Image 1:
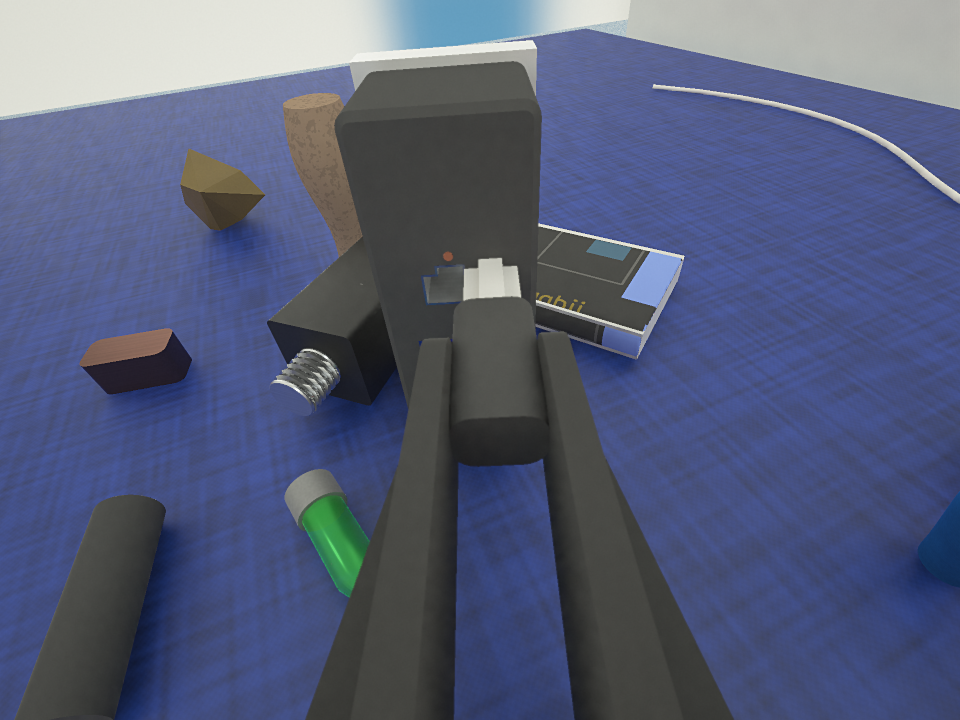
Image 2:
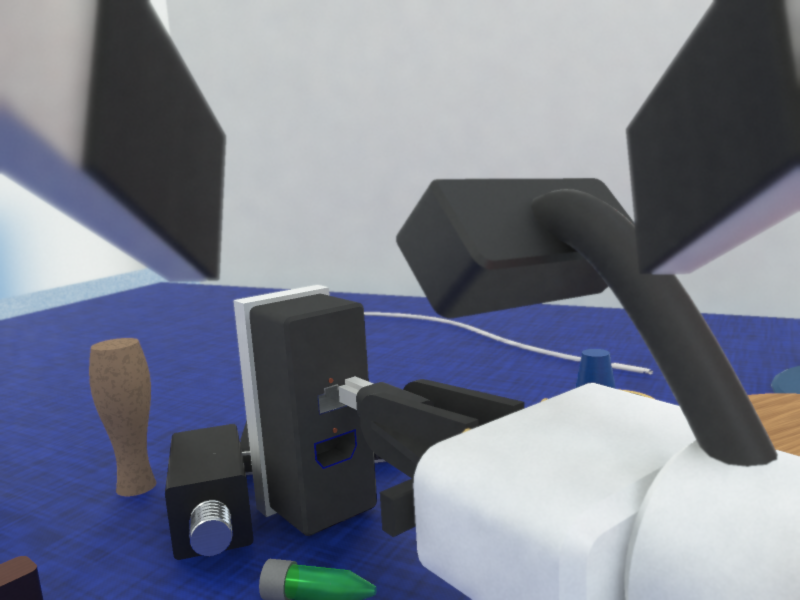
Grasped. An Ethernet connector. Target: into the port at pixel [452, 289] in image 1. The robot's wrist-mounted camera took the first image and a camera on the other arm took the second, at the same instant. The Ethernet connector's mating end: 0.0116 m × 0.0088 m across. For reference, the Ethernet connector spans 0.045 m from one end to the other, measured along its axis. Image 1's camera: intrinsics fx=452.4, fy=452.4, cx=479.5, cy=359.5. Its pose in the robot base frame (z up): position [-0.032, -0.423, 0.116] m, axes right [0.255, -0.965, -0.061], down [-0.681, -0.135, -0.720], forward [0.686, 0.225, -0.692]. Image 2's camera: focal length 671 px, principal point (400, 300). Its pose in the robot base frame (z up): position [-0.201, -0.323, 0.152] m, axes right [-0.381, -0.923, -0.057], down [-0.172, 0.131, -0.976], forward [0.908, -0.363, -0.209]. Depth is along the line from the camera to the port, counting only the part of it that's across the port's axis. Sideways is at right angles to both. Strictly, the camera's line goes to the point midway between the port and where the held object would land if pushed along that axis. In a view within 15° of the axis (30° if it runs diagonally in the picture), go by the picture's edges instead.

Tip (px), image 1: (491, 279)
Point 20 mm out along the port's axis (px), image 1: (448, 347)
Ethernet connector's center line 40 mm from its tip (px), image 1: (498, 419)
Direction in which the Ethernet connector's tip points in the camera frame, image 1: [-0.01, -0.69, 0.72]
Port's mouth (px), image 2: (332, 400)
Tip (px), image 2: (350, 390)
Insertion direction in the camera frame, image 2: [-0.61, -0.13, 0.78]
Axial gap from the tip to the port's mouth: 0.2 mm
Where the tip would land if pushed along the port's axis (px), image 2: (350, 390)
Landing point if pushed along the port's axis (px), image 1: (491, 279)

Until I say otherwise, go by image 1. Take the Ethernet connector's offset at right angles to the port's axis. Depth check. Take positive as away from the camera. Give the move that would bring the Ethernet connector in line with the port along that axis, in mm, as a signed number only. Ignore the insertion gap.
+2.7

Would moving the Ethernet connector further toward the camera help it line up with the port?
No

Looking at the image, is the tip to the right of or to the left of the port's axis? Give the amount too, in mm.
Right, 8.8 mm

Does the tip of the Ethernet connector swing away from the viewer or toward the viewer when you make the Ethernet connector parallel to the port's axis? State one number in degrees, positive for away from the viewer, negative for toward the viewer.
0.0

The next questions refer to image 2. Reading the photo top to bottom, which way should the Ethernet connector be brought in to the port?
Toward the bottom

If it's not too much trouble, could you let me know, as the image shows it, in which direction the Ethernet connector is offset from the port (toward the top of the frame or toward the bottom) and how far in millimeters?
Toward the top of the frame, 6.8 mm

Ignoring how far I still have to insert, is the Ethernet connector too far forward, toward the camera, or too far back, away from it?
It's too far back.

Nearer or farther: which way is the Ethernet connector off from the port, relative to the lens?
Farther
